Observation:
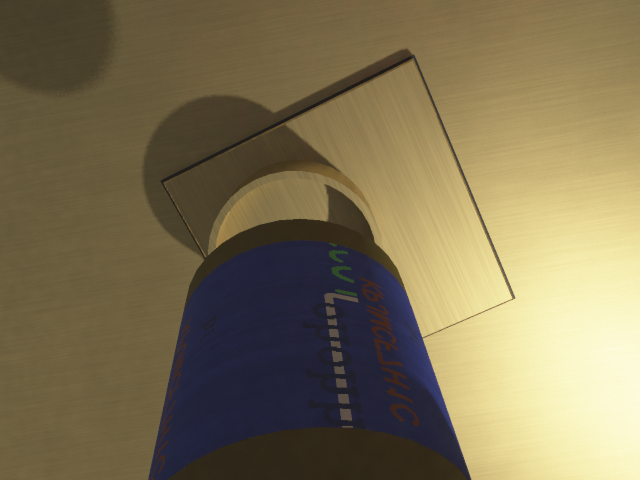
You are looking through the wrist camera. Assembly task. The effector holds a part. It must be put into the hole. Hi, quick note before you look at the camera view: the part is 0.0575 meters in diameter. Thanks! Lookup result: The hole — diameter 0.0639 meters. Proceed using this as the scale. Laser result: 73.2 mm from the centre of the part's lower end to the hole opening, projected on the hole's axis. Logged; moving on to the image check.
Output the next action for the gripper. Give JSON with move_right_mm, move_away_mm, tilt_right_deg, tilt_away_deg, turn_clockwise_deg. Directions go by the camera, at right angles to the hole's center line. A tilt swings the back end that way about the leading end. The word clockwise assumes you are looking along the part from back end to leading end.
{"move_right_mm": -2.1, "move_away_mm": 10.2, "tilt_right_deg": -6, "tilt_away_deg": -15, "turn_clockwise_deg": 0}
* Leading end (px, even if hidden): (296, 309)
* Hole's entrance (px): (295, 257)
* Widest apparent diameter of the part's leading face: 202 px
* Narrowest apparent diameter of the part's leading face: 158 px
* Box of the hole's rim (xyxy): [215, 178, 376, 331]
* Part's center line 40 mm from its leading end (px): (305, 434)
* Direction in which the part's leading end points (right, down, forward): [-0.07, -0.52, 0.85]
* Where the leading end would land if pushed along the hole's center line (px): (303, 233)
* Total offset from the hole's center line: 10.4 mm
